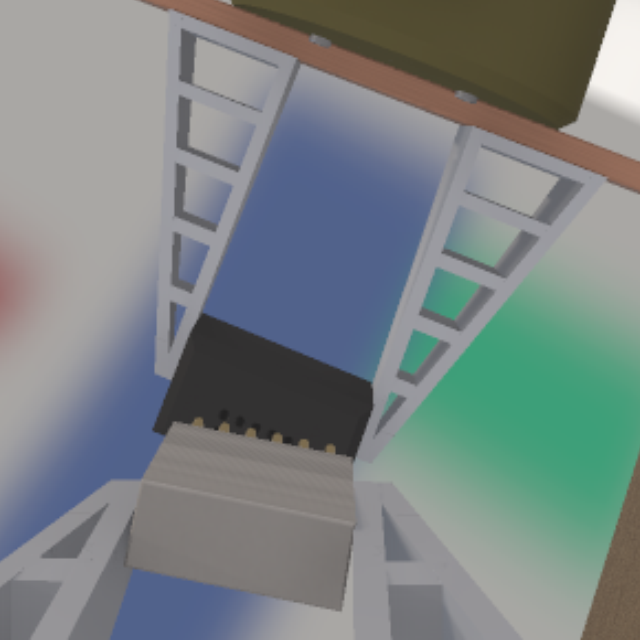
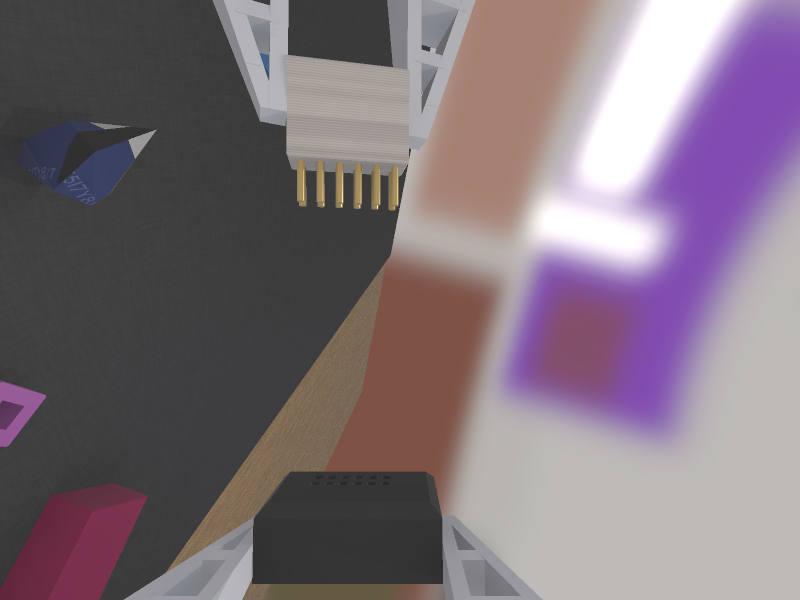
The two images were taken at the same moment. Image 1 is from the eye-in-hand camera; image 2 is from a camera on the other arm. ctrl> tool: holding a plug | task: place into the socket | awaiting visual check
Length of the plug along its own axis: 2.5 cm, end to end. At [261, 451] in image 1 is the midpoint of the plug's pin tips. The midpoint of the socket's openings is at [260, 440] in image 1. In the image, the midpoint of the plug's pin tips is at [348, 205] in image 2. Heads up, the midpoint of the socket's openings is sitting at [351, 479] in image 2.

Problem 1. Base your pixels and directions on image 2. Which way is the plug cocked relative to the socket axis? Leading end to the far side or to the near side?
Far side
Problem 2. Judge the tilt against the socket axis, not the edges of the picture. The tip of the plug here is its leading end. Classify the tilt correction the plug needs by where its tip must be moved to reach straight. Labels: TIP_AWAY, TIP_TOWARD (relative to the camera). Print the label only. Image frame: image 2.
TIP_TOWARD
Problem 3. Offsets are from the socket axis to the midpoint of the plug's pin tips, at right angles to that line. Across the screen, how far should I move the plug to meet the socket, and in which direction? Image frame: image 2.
1.0 mm to the right
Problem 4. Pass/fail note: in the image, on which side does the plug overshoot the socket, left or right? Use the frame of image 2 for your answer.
Left
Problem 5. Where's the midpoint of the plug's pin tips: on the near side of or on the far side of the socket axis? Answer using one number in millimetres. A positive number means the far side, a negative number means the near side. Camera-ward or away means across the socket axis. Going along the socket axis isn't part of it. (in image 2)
-25.6
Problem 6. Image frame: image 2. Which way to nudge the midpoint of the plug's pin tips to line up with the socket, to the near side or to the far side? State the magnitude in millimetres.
25.6 mm to the far side
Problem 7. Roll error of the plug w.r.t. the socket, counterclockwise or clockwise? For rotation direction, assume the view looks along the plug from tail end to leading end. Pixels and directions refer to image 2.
Counterclockwise
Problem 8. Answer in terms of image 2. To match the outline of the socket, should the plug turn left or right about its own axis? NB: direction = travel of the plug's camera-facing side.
Left
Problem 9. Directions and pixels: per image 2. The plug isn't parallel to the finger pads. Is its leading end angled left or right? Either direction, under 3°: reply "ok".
ok
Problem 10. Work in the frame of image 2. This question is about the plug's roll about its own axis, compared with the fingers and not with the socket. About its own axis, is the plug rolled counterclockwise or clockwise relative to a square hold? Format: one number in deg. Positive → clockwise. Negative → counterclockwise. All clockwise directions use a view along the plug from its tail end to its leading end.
10
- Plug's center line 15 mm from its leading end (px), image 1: [249, 501]
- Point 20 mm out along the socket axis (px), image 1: [248, 490]
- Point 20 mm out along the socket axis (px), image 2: [352, 400]
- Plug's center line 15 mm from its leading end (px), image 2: [348, 126]
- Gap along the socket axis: 62.5 mm
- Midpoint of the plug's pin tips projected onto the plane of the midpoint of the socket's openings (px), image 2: [346, 540]
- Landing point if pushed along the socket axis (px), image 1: [295, 313]
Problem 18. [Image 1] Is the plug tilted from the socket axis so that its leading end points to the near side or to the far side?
Far side
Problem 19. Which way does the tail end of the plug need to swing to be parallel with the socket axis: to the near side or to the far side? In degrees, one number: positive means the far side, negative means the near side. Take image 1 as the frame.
4
